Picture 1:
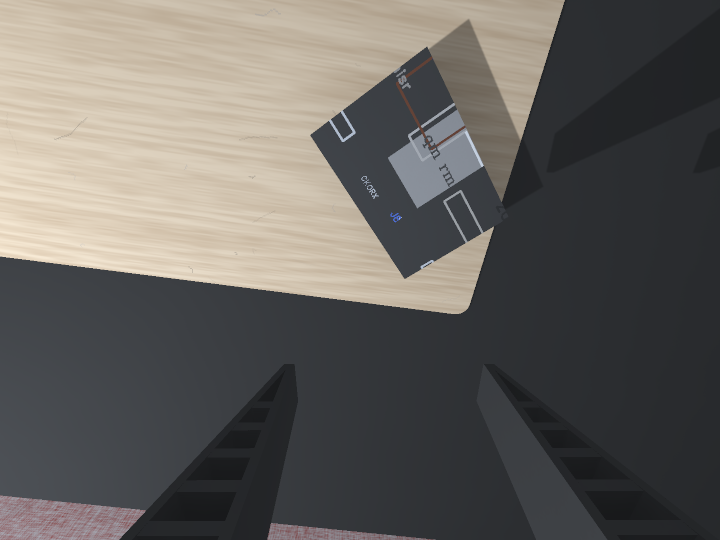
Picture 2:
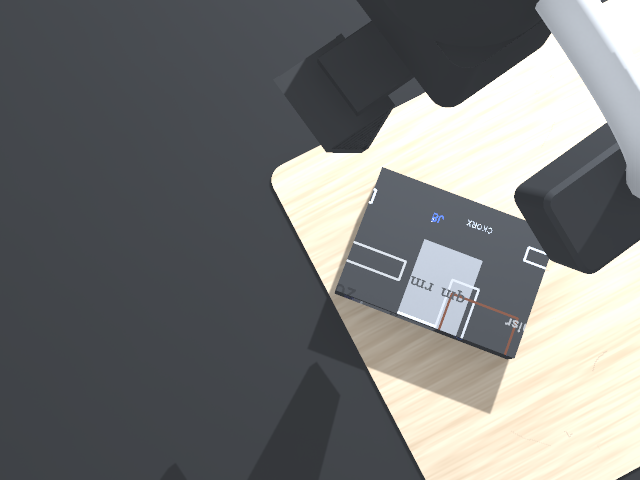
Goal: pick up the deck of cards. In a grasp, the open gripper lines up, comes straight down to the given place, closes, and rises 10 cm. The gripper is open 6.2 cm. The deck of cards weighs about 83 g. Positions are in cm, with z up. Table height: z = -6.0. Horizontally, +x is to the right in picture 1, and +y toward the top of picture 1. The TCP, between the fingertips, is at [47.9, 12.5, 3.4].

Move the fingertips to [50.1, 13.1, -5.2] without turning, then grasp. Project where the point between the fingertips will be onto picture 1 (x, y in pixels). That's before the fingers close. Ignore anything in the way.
[410, 273]

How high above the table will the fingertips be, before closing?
0.8 cm

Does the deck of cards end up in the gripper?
No

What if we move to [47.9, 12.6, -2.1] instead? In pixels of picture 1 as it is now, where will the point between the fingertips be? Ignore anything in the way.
[378, 303]

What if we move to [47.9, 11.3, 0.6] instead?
[381, 358]
